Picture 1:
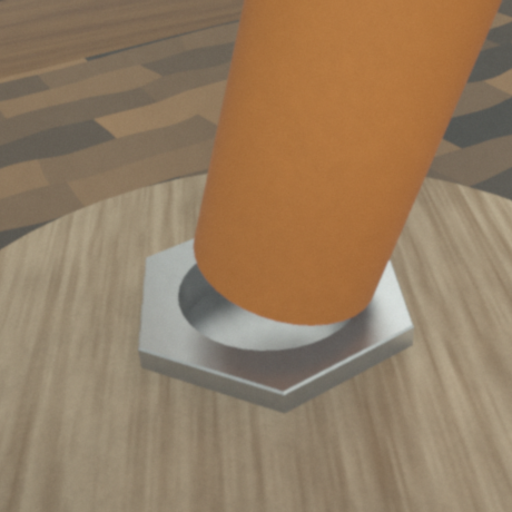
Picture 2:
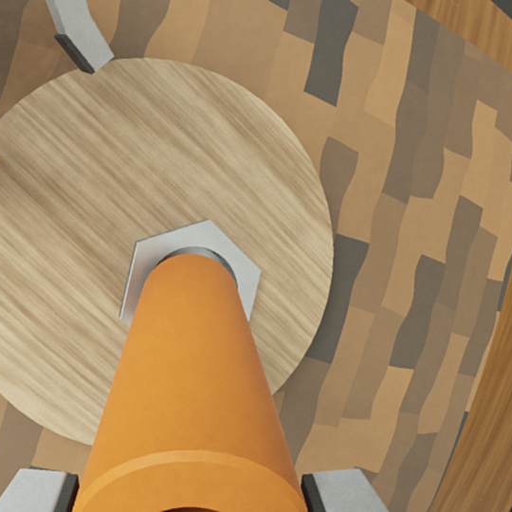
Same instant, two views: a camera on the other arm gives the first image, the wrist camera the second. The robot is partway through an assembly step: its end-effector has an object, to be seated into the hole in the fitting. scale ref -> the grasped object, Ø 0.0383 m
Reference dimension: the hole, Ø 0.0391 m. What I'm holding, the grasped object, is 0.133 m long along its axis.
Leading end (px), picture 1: [286, 258]
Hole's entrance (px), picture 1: [270, 288]
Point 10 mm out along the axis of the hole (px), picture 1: [268, 249]
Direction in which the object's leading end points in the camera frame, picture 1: [-0.22, 0.72, 0.66]
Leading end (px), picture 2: [190, 301]
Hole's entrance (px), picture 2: [193, 294]
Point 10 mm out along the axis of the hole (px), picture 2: [199, 297]
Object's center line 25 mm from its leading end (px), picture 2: [190, 323]
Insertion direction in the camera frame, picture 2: [-0.25, -0.09, 0.96]
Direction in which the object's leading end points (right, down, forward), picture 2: [0.00, -0.22, 0.98]
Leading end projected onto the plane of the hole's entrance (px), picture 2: [184, 298]
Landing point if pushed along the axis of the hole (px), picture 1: [287, 291]
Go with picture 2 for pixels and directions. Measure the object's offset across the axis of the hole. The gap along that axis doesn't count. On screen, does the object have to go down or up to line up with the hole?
Up
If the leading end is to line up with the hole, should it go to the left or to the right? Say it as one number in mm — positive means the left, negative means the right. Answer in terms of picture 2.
-3
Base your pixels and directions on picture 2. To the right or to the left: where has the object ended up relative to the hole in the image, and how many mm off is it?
To the left, 3 mm
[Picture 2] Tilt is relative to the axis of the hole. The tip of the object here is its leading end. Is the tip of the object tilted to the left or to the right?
The tip is tilted to the right.
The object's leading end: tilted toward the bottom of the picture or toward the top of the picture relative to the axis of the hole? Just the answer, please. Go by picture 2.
Up
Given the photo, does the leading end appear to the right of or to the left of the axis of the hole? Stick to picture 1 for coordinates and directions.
Right
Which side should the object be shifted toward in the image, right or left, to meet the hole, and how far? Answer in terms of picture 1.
Left, 4 mm
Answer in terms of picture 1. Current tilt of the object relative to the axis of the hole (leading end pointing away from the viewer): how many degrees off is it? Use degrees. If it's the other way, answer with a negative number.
5
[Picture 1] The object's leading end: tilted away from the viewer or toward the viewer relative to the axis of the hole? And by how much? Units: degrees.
Away, 5 deg
